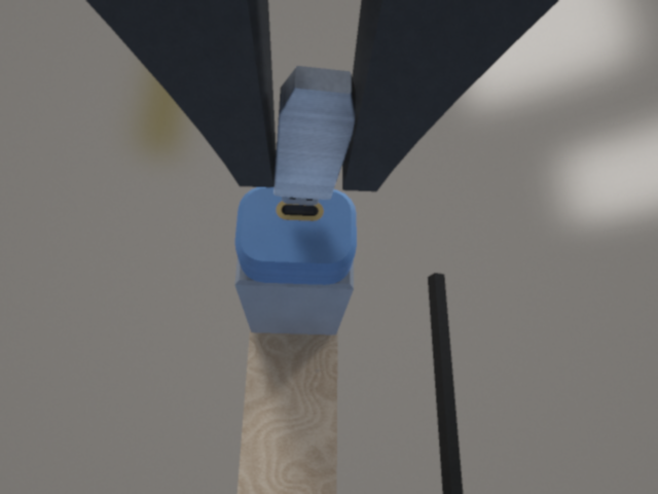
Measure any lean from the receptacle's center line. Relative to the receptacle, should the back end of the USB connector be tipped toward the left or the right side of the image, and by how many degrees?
Toward the left side, 4 degrees
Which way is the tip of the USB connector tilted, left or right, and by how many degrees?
Left, 4 degrees
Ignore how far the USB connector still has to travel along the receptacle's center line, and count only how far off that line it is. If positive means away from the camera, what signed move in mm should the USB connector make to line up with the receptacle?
-0.6 mm
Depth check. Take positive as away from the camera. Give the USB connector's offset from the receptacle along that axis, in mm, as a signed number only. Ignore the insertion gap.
+0.6
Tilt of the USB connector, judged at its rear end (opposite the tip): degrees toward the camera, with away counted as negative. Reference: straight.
4°
